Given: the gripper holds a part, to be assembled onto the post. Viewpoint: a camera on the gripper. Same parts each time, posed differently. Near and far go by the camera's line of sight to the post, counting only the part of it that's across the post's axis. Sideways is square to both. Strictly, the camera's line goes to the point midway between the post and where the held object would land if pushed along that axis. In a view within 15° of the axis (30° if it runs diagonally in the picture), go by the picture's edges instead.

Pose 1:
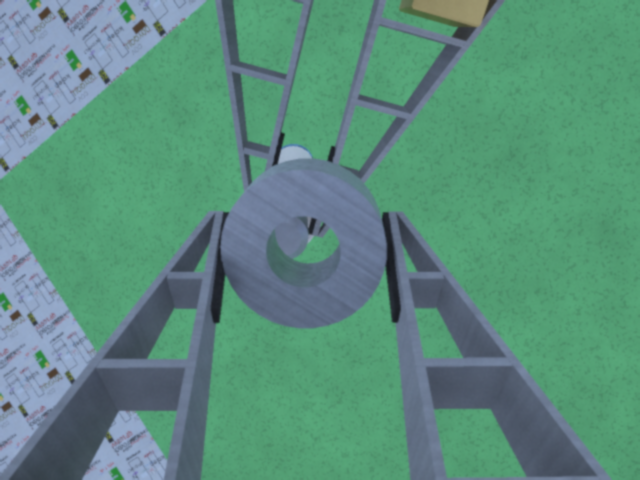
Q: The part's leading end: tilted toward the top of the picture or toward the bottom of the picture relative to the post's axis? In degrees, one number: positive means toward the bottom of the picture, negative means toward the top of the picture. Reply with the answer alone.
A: -0.2
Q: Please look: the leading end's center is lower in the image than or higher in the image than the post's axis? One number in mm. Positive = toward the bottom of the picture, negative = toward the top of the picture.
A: -10.4

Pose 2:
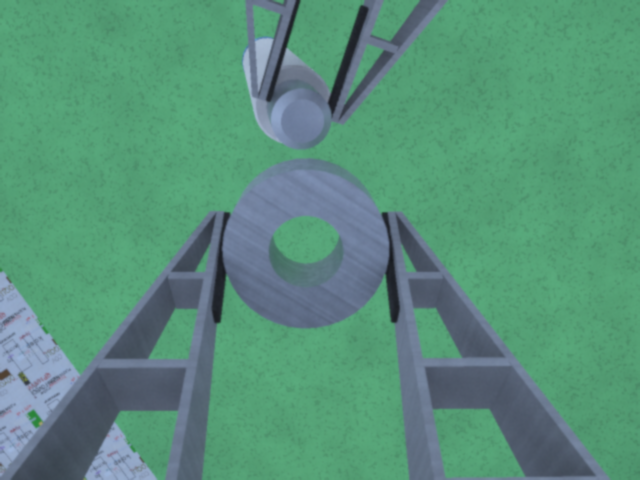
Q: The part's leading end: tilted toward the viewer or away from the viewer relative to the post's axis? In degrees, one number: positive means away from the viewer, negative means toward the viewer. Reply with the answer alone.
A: 8.2
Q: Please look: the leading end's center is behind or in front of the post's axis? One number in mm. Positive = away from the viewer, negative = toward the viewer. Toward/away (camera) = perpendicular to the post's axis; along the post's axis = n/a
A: 21.5

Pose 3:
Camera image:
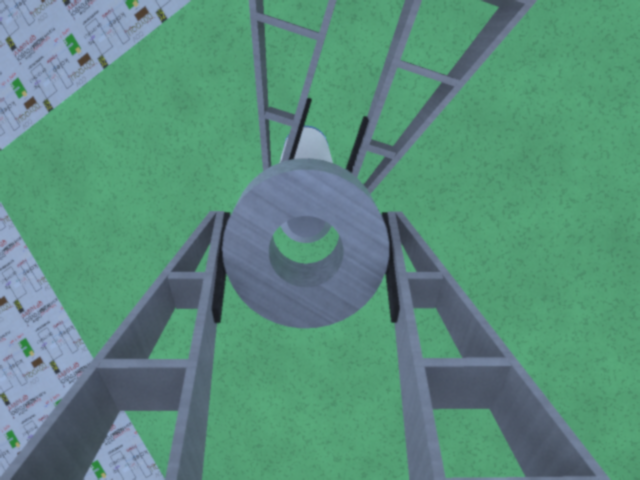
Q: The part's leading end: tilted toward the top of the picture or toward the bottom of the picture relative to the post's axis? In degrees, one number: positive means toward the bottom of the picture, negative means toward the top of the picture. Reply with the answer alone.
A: 0.0
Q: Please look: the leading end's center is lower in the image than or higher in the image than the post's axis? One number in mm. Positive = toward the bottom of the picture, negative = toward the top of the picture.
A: 0.0

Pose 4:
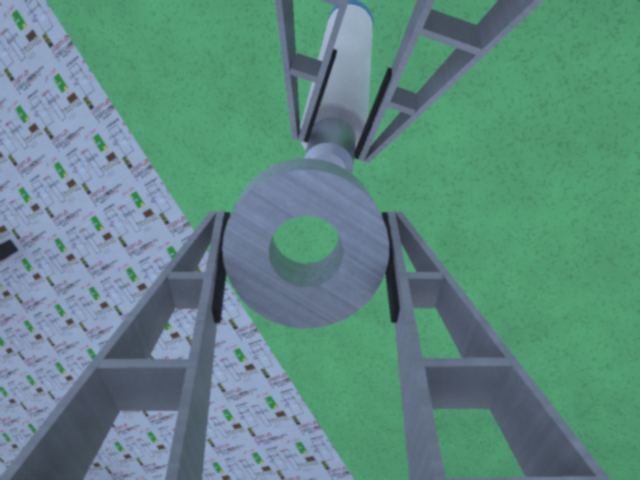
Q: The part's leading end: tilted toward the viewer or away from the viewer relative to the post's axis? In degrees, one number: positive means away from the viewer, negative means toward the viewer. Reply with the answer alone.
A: 20.9
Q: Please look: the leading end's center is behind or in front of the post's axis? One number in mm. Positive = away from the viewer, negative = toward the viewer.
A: -0.6

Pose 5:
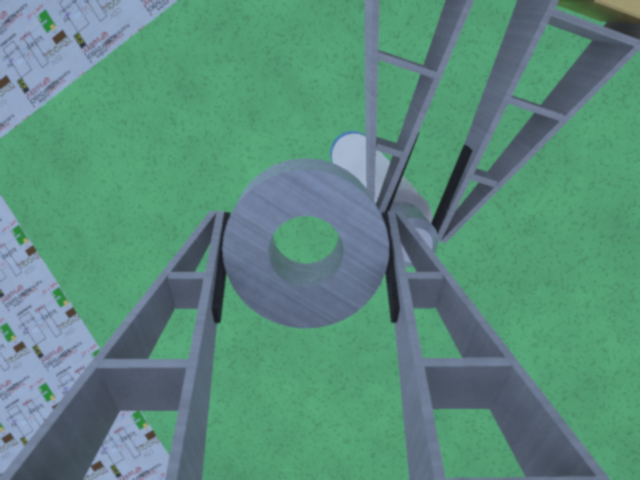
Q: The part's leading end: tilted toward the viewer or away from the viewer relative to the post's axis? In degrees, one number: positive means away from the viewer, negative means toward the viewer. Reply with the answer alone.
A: 3.4
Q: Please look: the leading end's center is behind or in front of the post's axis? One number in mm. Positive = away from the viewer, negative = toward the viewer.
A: -19.7

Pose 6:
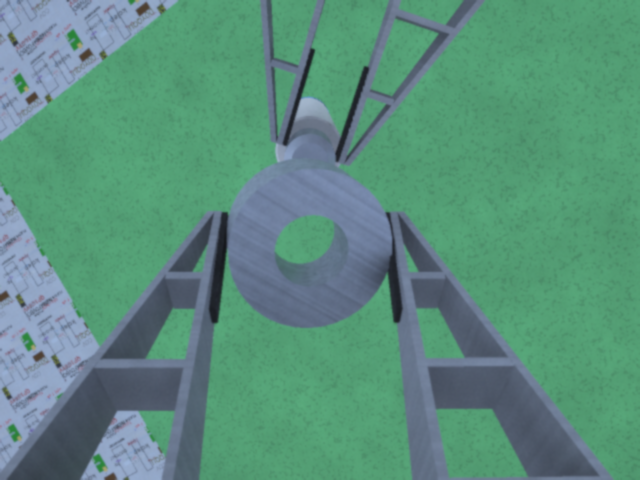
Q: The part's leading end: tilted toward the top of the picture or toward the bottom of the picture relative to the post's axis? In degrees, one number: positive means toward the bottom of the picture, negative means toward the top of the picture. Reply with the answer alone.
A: 0.4
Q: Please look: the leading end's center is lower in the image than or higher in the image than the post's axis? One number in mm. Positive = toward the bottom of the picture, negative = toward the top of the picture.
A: 12.0

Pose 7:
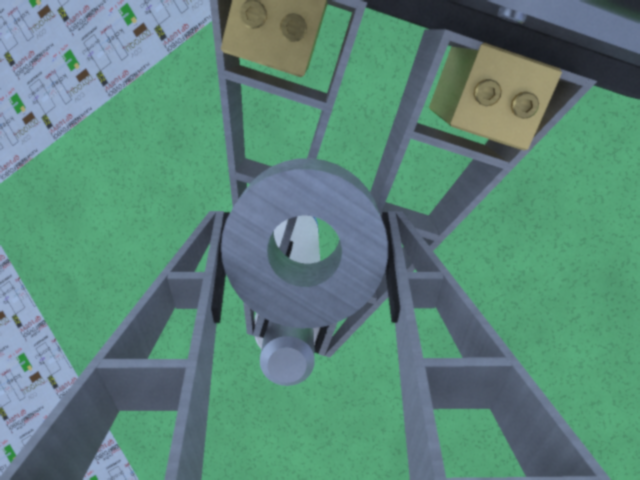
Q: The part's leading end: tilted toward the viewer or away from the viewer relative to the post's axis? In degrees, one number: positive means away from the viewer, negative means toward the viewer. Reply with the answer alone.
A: 0.0
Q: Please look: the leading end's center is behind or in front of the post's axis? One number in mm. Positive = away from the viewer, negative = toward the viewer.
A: -34.0

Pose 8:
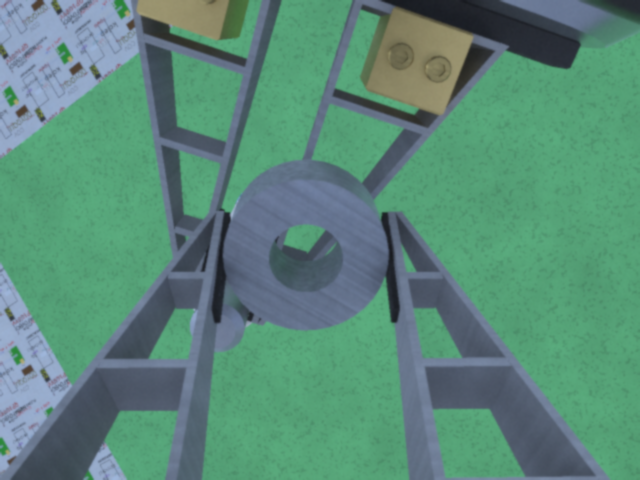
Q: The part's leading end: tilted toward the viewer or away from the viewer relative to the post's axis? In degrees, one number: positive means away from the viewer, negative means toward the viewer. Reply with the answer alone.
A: -6.1
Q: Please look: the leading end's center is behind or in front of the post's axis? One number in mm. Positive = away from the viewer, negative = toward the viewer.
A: -31.0
